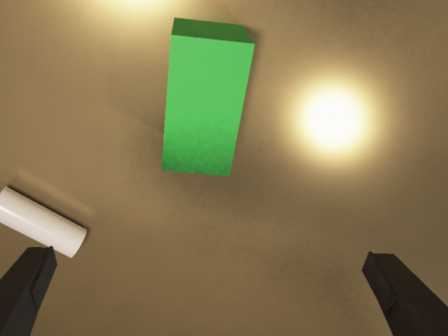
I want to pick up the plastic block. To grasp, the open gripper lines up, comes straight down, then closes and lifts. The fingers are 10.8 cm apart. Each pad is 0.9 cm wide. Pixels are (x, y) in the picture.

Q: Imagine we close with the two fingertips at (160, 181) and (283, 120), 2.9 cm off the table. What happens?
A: It slips out as the fingers close.
